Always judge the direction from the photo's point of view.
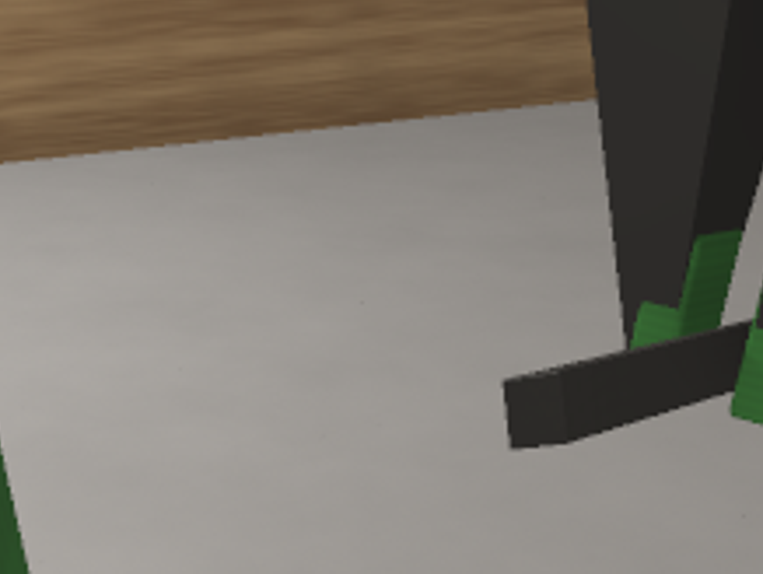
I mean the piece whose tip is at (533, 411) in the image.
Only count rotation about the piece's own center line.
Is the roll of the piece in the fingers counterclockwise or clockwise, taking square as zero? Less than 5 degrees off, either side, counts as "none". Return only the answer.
counterclockwise

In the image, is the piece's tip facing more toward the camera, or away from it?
toward
